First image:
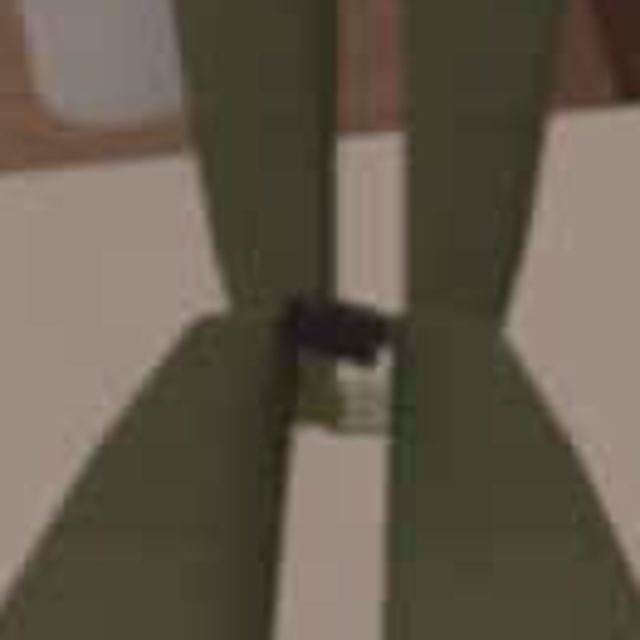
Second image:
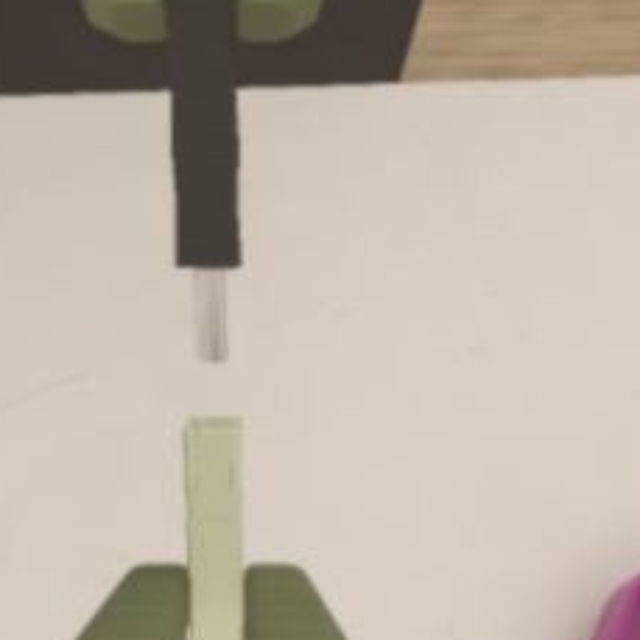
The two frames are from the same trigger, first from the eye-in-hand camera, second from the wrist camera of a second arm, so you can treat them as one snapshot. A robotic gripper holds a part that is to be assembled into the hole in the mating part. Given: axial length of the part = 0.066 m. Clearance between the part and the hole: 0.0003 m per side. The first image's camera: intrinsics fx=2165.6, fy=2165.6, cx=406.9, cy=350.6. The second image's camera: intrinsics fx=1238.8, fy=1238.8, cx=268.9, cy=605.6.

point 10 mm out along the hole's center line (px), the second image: (211, 340)
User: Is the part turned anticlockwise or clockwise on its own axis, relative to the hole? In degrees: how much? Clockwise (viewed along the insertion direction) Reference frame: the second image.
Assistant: Hard to tell from this view: somewhere between 32 deg clockwise and 2 deg clockwise. I'd look again from closer, or from another side.
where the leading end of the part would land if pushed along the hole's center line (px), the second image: (213, 443)
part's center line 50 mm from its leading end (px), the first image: (336, 329)
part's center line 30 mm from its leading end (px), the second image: (202, 68)
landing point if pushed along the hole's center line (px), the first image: (358, 320)
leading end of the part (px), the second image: (212, 360)
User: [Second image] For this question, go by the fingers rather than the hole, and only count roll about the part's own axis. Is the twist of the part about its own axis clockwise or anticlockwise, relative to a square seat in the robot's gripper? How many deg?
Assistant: Can't tell exactly from this view: probably between 24 deg clockwise and 6 deg anticlockwise. I'd look again from closer, or from another side.
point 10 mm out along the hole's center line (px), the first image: (358, 406)
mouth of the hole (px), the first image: (362, 405)
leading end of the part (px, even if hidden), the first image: (354, 318)
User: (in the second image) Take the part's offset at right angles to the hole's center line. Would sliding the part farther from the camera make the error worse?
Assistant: No
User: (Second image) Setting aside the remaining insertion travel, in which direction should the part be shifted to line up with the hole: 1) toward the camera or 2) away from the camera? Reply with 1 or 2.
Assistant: 2
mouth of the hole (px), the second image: (213, 422)
